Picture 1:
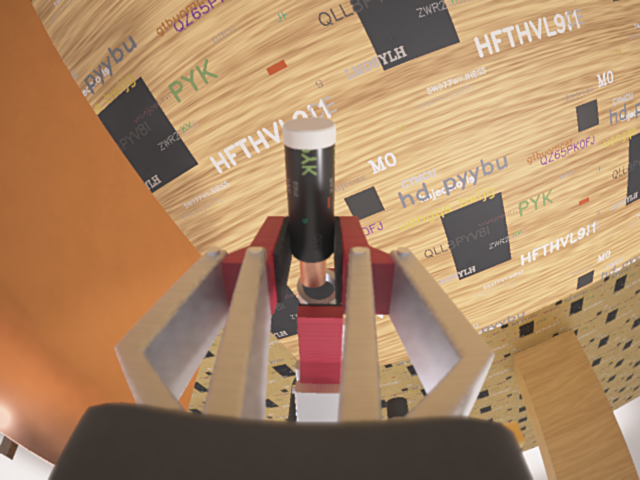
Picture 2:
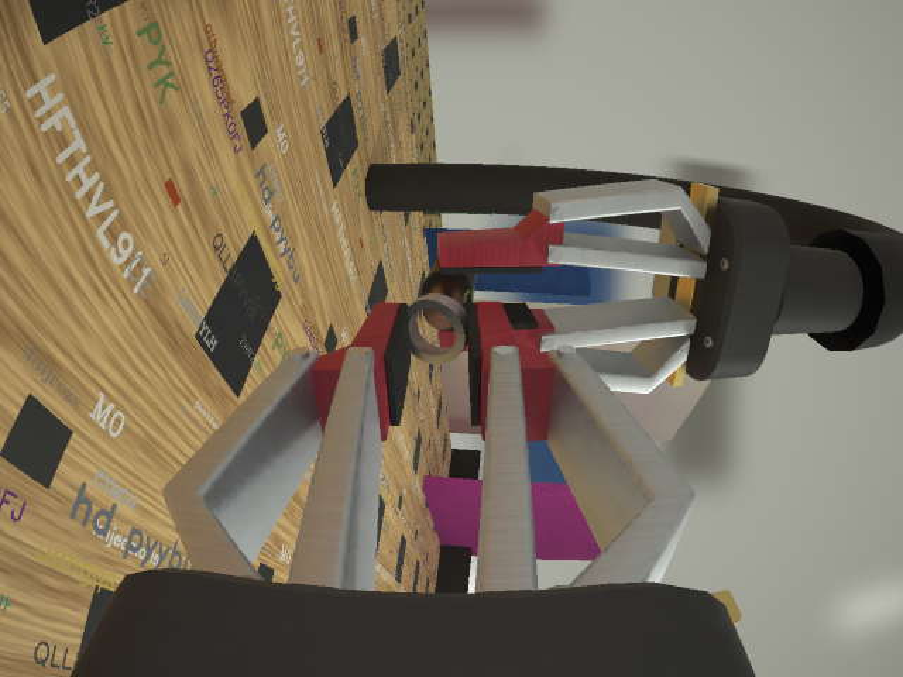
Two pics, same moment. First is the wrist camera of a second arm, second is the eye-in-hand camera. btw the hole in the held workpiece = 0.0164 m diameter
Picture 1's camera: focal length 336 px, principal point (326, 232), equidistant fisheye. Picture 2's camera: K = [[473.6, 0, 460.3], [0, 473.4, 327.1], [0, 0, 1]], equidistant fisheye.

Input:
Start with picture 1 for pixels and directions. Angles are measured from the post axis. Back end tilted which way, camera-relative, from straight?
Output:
Away from the camera.

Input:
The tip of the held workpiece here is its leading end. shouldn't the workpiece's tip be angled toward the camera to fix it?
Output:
no

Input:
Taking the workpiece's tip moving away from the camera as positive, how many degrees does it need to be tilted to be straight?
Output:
15°

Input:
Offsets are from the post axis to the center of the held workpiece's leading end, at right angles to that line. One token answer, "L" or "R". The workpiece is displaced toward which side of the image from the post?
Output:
R

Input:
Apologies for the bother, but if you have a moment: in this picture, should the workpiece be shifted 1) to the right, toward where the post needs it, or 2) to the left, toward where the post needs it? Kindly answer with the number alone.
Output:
2

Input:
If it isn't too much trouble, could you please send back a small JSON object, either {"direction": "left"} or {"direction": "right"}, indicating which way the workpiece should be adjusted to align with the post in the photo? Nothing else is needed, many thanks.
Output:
{"direction": "left"}
